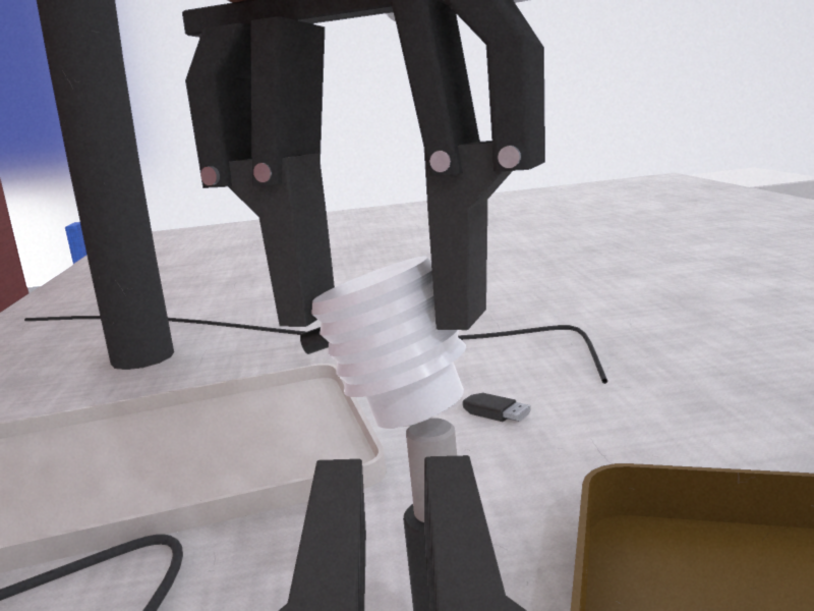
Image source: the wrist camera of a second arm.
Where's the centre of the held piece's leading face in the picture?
(420, 407)
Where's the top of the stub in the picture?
(430, 427)
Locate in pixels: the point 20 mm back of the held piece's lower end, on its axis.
(392, 336)
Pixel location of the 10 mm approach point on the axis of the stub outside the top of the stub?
(426, 392)
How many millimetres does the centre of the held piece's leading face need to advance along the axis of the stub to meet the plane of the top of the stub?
6 mm
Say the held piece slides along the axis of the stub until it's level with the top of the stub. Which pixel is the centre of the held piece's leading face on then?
(422, 428)
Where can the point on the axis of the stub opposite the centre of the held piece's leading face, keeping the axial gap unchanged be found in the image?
(427, 405)
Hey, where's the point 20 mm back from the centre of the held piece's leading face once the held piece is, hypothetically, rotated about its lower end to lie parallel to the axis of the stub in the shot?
(413, 334)
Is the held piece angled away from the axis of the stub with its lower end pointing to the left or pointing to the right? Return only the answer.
right
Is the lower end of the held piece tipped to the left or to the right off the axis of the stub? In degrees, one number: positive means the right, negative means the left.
15
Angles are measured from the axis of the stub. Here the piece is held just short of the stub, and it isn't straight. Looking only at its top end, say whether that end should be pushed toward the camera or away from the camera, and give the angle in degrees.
Toward the camera, 7°
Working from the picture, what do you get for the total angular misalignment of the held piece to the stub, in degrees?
17
